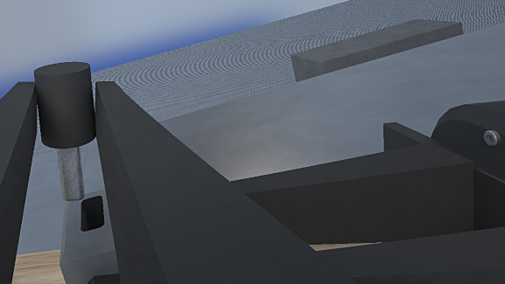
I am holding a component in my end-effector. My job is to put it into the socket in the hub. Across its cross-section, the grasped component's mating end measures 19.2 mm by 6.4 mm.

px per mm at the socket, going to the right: 3.4
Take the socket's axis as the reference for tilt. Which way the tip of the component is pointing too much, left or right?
It points too much to the left.
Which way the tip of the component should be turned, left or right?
It should be turned to the right.
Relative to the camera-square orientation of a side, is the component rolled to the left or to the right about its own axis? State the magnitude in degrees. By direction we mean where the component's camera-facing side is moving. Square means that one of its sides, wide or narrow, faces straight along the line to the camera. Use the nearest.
5° left
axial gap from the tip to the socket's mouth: 8.9 mm
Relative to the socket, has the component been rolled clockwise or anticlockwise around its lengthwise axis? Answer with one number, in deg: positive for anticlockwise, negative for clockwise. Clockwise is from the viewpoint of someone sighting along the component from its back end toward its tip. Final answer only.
-1
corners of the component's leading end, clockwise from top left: (66, 176), (85, 174), (84, 199), (62, 201)
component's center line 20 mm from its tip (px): (67, 121)
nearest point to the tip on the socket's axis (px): (83, 184)
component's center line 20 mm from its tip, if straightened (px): (54, 124)
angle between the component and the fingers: 92°
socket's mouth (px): (92, 212)
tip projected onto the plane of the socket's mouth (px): (83, 214)
